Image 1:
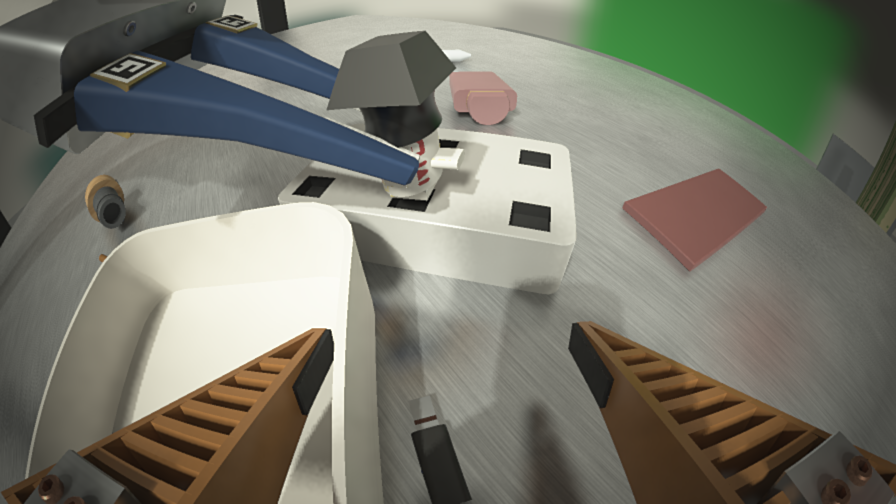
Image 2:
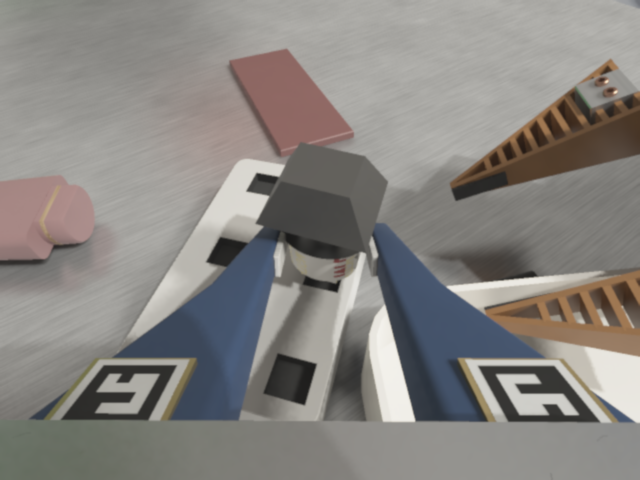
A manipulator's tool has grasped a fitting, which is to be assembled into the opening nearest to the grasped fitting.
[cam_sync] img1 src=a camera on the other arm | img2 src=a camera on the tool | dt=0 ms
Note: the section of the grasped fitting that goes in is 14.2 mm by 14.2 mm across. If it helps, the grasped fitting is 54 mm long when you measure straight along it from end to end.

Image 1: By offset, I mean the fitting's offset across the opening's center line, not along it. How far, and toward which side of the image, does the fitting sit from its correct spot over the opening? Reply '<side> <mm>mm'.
right 1.8mm
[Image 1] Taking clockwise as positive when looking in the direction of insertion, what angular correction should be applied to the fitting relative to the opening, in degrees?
-3°
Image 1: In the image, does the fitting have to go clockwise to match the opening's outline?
No.
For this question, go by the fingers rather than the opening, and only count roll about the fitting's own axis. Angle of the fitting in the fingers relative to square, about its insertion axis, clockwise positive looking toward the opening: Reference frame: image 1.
+18°
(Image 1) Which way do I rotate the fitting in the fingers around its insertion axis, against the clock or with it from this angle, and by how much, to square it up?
Against the clock, 18°
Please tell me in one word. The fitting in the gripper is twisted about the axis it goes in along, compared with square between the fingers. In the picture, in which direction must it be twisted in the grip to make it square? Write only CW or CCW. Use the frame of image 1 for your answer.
CCW
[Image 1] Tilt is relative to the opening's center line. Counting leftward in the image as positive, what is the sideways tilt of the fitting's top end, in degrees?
6°
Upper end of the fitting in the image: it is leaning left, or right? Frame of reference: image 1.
left
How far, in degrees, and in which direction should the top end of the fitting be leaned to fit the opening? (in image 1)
6° to the right
